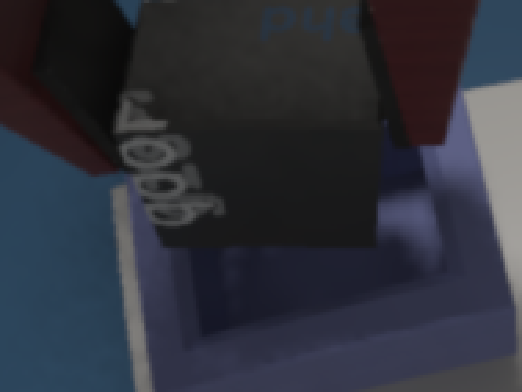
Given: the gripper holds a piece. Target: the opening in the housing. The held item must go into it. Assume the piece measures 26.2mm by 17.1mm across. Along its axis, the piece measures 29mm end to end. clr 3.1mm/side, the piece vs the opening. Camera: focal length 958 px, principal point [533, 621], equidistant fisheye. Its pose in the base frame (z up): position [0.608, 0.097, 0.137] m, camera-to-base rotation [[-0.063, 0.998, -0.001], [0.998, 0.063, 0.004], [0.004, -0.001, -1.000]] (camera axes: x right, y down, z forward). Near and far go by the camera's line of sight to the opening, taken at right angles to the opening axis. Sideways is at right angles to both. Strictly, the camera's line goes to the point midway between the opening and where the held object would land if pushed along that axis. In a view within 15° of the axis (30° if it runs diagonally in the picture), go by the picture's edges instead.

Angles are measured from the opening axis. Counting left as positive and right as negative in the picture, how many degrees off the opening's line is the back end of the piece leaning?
-10°

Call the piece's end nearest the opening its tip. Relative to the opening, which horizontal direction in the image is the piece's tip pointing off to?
Left

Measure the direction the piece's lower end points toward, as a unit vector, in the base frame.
[0.06, -0.17, -0.98]

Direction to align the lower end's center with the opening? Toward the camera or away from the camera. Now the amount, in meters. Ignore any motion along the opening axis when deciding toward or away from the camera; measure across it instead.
toward, 0.0038 m

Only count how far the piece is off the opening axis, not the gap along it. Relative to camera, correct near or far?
Near

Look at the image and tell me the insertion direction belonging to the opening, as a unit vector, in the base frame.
[0.00, 0.00, -1.00]

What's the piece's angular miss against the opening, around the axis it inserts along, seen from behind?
13 degrees clockwise

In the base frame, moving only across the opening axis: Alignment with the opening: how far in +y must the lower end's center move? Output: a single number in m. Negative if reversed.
0.0033

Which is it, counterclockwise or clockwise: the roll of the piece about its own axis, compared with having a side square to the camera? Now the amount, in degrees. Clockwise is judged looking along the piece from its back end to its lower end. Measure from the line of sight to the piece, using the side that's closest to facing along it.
clockwise, 12°

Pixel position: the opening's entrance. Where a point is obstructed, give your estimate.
[303, 217]

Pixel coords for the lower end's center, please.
[274, 189]

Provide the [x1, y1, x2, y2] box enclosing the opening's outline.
[174, 111, 447, 333]

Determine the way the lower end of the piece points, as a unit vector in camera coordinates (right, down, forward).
[-0.18, 0.05, 0.98]

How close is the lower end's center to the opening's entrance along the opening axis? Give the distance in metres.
0.0036 m

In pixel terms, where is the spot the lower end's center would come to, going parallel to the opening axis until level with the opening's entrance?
[281, 200]

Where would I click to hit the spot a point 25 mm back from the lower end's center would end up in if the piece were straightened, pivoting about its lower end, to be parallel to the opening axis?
[215, 88]
